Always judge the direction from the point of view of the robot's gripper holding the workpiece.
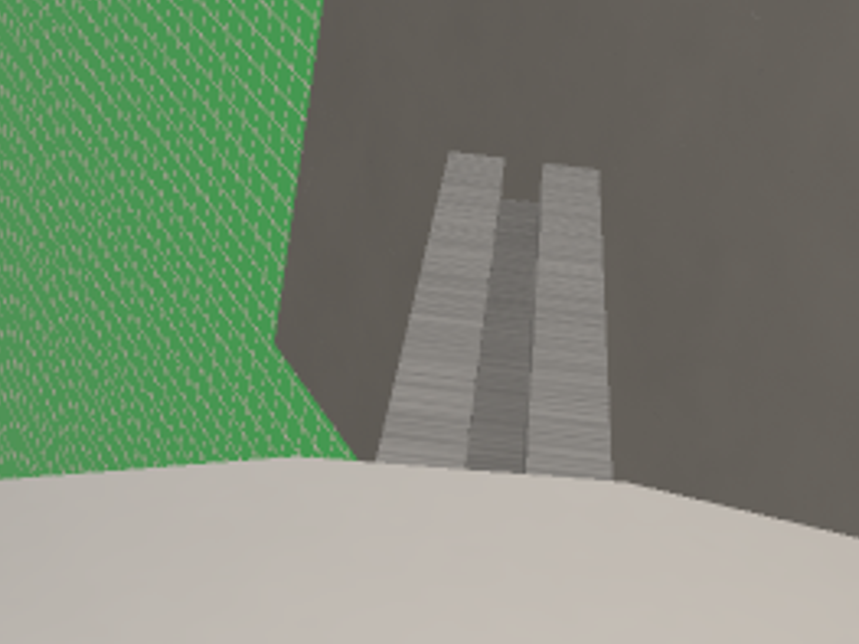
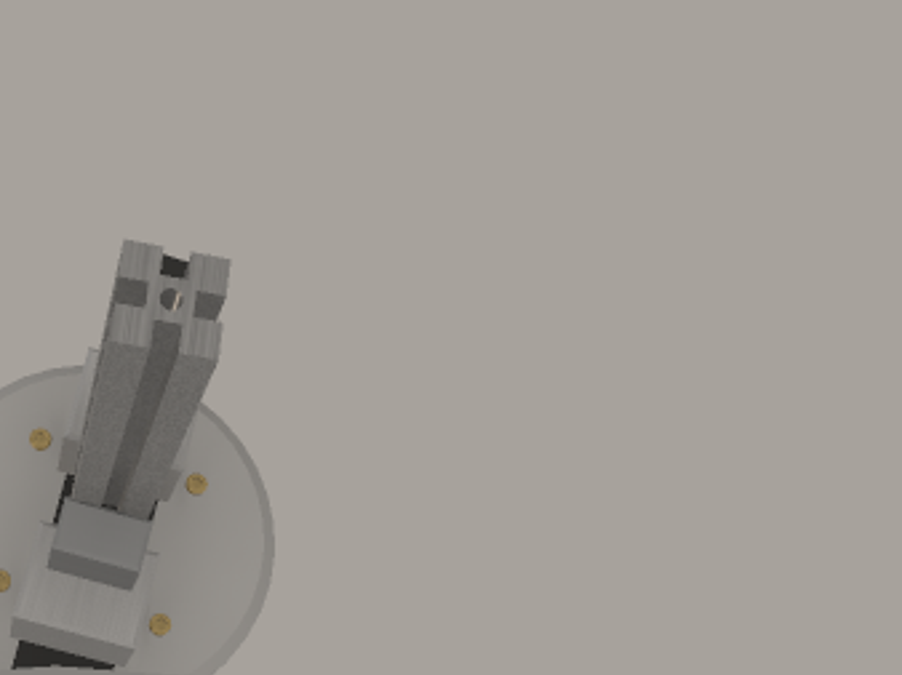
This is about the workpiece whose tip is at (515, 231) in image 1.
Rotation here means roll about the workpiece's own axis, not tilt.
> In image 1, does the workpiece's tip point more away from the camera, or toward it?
Away

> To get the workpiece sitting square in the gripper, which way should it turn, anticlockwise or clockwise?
Anticlockwise
